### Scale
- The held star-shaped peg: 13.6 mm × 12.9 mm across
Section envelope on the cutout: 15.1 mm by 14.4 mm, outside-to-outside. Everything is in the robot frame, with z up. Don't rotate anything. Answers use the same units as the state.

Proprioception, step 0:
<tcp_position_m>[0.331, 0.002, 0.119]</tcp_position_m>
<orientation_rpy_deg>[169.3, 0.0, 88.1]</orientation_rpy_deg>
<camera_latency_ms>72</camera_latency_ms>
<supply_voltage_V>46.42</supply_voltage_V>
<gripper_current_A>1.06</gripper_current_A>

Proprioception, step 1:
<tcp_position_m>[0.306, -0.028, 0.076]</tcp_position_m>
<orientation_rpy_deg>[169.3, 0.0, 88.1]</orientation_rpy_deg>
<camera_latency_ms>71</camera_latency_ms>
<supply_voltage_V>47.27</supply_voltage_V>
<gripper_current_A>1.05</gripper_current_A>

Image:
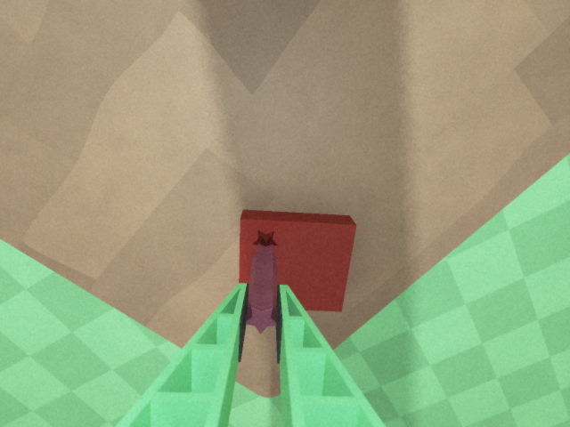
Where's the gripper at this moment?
[0.306, -0.028, 0.076]
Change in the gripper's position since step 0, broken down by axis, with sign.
[-0.025, -0.030, -0.043]
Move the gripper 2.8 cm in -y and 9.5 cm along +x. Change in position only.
[0.095, -0.028, 0.000]
